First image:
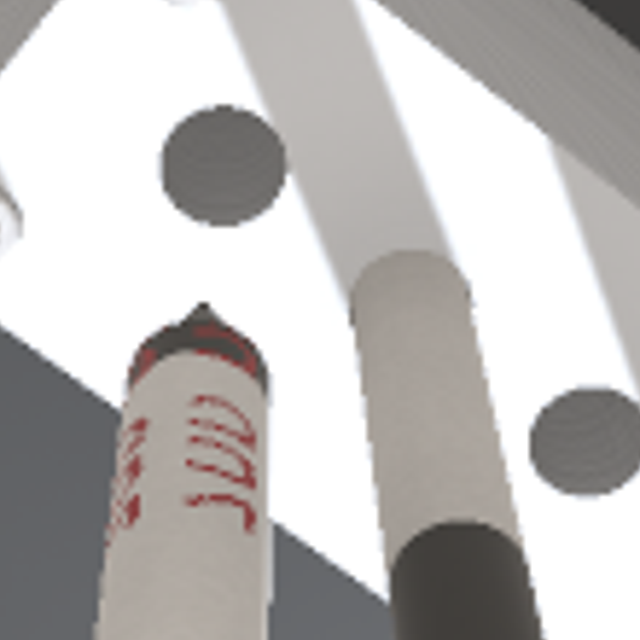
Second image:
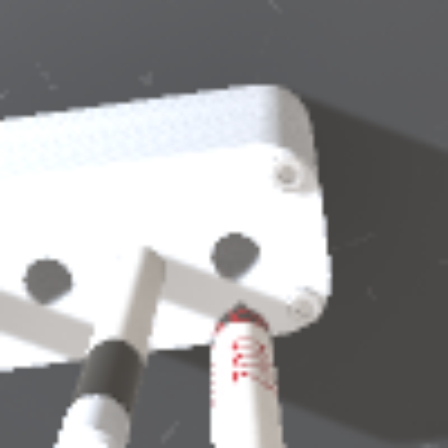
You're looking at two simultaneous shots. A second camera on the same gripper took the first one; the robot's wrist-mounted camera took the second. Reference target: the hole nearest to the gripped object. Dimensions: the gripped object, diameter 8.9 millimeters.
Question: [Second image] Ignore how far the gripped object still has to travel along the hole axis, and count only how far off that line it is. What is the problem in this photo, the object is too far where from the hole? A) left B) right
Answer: B

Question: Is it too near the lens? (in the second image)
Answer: Yes

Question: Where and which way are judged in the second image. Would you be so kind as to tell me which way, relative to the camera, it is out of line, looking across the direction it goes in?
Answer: Toward the camera

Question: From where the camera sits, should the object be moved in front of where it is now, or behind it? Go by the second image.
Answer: behind

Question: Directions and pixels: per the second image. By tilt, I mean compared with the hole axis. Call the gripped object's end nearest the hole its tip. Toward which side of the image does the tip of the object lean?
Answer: Left

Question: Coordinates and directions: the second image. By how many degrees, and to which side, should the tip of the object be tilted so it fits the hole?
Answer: 2° to the right

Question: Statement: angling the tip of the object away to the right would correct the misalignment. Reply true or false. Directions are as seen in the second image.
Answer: true
